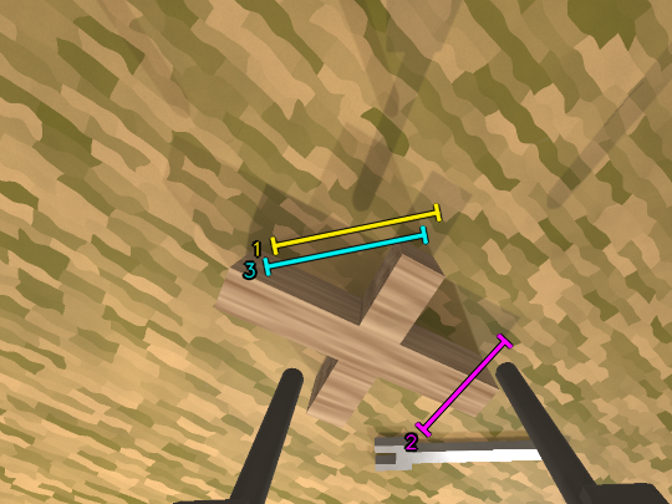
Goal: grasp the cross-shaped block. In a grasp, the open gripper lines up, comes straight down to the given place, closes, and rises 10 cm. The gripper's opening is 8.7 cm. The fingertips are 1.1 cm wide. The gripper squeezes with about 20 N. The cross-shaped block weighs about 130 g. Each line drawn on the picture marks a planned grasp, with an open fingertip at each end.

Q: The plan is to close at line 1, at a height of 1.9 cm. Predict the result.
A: The fingers miss it, and close on air.
